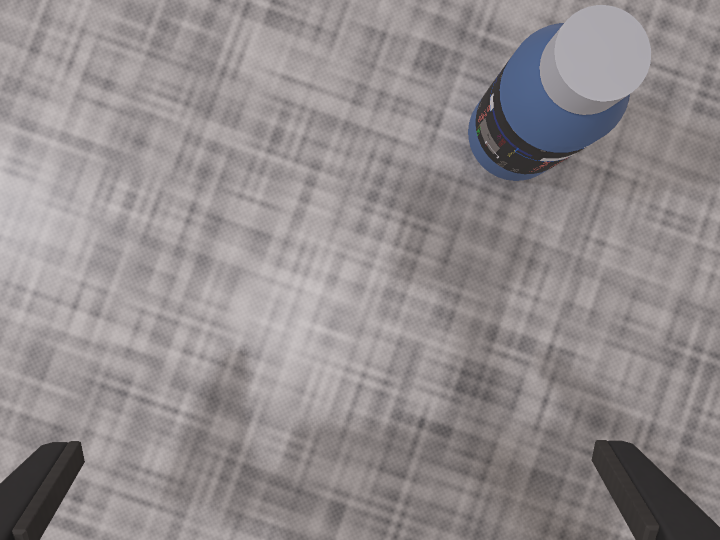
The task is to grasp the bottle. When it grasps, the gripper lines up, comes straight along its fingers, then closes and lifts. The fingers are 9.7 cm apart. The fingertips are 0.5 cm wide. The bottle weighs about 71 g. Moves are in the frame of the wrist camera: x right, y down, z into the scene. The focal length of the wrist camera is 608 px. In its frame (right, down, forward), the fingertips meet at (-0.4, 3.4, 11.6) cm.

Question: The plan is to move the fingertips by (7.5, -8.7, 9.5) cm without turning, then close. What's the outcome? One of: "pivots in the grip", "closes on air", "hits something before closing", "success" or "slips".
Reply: success

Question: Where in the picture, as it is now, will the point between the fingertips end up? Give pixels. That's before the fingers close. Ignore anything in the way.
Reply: (567, 118)

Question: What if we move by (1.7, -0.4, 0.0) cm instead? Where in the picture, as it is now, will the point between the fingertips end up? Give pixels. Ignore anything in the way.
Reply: (431, 429)

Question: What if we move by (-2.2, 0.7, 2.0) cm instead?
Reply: (245, 456)
